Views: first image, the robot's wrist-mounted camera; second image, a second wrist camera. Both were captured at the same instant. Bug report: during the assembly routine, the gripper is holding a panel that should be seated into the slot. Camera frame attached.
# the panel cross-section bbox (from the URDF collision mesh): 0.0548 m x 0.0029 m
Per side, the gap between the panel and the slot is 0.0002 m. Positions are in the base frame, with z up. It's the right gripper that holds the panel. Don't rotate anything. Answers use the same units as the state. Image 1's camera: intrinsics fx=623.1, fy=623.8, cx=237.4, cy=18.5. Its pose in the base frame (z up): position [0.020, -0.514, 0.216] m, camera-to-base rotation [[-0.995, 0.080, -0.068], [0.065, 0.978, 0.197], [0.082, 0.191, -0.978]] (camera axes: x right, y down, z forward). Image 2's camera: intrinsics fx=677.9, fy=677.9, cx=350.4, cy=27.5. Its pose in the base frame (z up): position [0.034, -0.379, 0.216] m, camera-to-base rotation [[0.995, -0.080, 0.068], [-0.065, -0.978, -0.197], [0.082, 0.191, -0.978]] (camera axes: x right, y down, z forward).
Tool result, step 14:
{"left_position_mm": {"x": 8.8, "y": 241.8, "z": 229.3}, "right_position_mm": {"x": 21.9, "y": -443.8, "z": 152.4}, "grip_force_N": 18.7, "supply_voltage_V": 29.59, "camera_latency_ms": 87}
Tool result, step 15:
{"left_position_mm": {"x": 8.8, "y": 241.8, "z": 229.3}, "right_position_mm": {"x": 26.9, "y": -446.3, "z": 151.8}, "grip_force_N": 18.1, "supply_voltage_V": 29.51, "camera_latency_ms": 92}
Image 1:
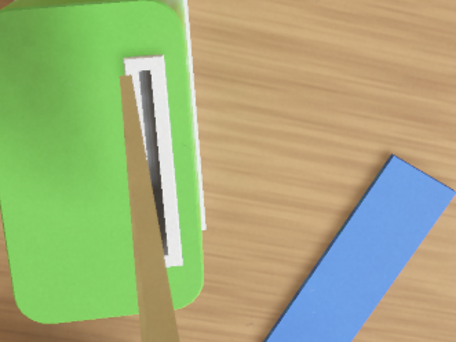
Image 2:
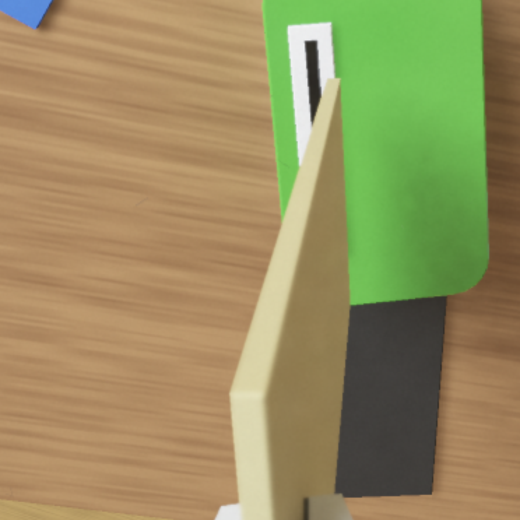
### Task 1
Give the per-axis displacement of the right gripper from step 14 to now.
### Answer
{"x": 5.0, "y": -2.5, "z": -0.6}
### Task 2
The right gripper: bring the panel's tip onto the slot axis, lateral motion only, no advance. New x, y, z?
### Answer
{"x": 23.3, "y": -441.6, "z": 151.8}
